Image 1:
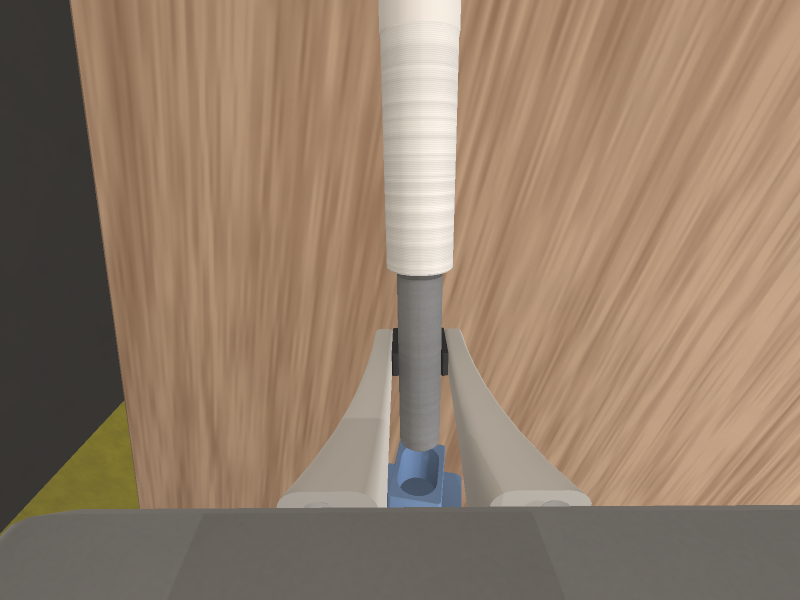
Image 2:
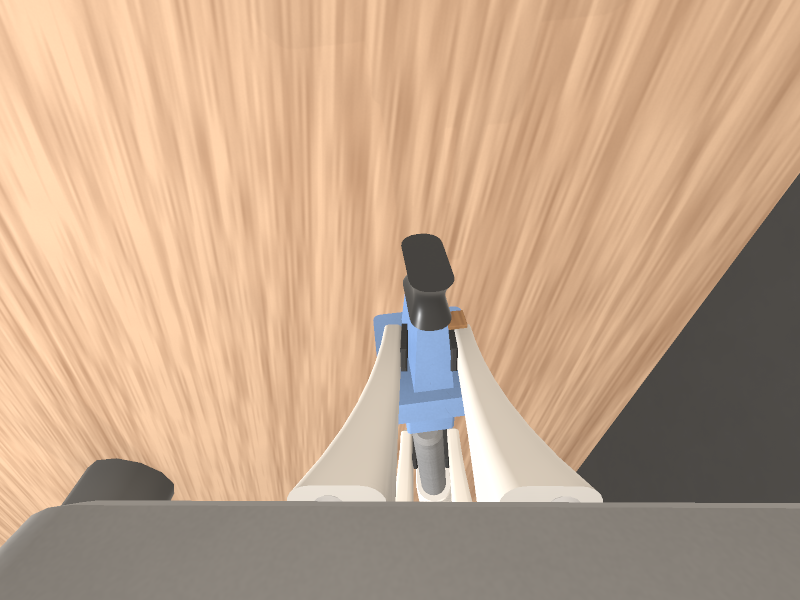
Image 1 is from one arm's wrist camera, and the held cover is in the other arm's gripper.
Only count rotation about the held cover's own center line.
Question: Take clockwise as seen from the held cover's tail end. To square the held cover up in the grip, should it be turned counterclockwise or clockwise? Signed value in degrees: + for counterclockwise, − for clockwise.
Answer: -8

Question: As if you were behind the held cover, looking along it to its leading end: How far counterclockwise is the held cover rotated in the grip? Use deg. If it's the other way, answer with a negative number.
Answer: 8
